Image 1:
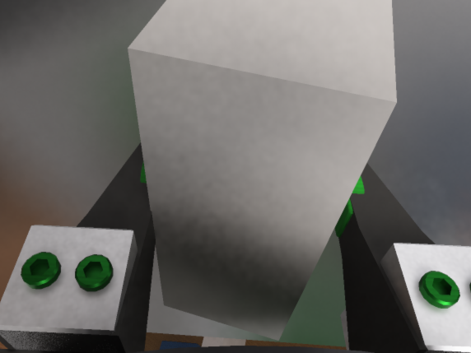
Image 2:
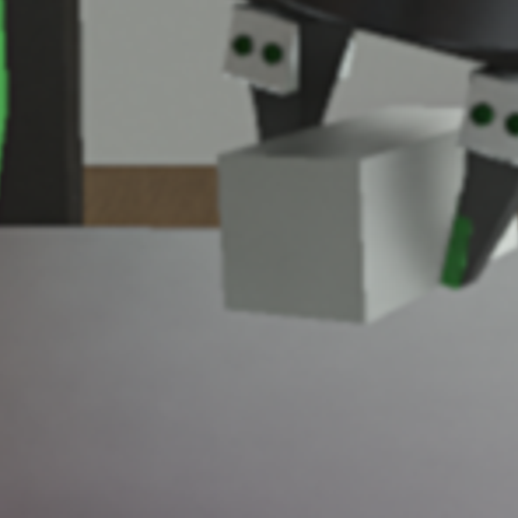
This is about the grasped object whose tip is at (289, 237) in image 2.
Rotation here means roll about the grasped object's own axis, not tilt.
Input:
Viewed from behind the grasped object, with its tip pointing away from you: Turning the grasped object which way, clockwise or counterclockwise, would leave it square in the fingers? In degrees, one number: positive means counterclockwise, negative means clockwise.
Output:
14.2
